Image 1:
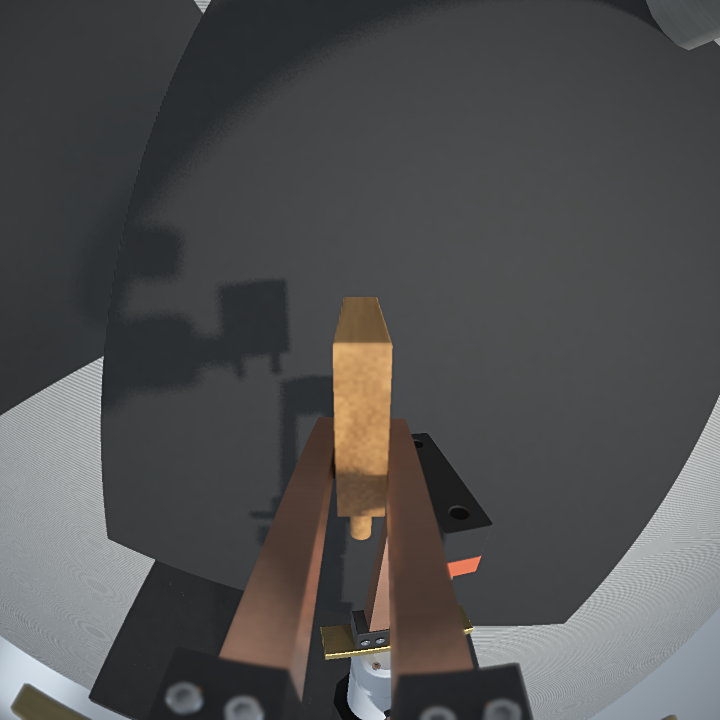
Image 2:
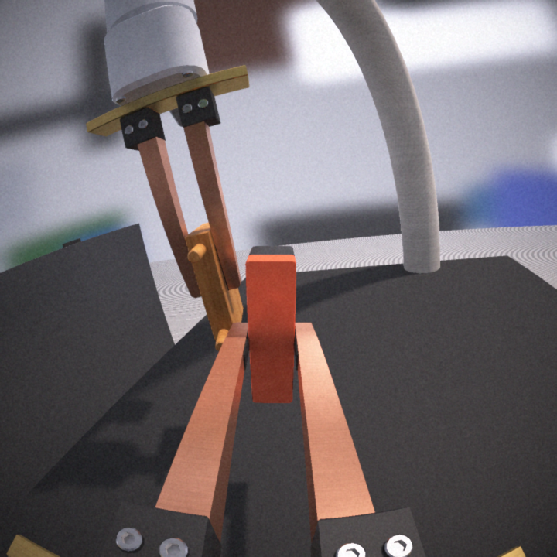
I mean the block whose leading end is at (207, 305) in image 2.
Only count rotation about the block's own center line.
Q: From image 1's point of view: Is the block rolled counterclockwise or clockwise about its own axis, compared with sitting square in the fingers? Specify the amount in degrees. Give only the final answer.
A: counterclockwise, 2.3°
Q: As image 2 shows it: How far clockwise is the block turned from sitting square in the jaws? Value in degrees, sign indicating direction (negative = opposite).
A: 2.3
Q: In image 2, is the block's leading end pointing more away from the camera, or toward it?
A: toward
